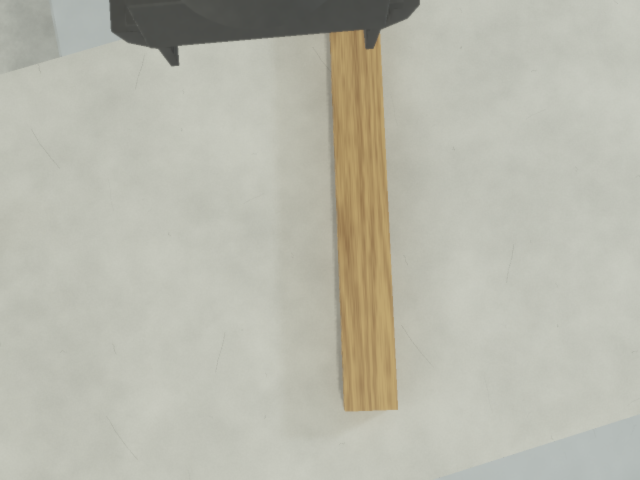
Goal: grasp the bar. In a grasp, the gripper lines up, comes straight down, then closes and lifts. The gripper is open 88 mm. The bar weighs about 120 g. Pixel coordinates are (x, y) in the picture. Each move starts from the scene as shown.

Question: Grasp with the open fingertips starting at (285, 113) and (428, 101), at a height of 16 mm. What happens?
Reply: It's held firmly, and lifts cleanly.

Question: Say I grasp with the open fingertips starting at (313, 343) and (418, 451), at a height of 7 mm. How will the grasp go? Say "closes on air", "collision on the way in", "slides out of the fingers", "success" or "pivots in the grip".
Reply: slides out of the fingers

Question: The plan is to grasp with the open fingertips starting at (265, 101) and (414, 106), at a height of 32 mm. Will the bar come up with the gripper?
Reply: No

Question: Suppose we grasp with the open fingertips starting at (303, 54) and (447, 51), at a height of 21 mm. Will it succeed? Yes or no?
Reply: Yes

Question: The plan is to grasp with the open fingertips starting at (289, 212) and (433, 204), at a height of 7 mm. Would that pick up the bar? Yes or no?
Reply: Yes

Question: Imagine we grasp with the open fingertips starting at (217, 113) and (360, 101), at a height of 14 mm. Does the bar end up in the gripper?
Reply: No.
